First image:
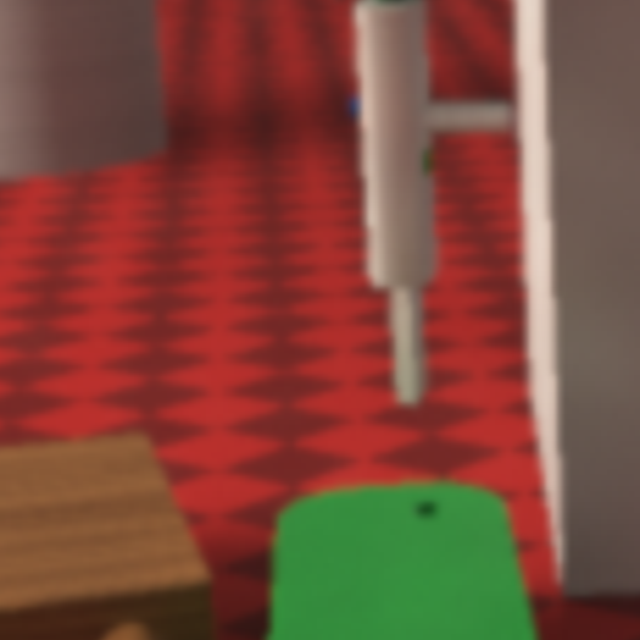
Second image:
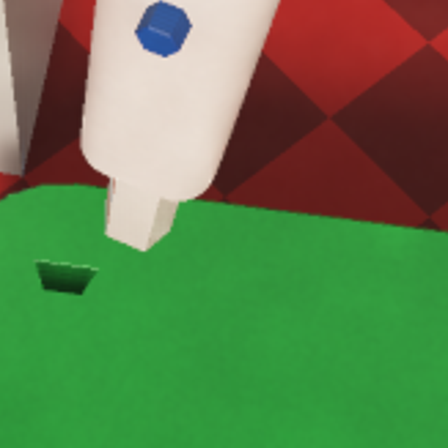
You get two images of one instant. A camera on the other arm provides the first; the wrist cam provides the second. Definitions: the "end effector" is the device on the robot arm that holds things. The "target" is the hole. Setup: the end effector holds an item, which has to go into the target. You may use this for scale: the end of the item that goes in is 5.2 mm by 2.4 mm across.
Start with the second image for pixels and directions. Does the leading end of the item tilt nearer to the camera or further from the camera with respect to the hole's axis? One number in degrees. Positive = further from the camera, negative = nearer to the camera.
0
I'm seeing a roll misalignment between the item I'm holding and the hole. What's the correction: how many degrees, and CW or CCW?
16° CCW
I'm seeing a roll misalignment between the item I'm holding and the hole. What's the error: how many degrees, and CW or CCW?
16° CW
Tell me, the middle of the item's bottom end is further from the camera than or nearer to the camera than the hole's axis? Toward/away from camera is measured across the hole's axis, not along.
nearer
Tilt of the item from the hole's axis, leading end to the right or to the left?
left
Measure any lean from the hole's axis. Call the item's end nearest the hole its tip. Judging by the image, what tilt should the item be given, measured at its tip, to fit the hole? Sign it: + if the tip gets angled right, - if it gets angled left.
3°
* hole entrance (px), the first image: [427, 508]
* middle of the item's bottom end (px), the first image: [410, 397]
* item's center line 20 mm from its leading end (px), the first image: [402, 228]
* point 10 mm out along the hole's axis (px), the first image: [422, 428]
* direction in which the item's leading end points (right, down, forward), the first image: [0.01, 0.94, 0.35]
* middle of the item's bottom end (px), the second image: [131, 231]
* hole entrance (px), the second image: [64, 278]
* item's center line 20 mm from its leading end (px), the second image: [161, 102]
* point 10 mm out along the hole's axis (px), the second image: [62, 234]
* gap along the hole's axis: 15 mm
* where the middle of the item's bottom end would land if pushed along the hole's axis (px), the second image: [124, 300]
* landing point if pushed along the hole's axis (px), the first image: [417, 524]
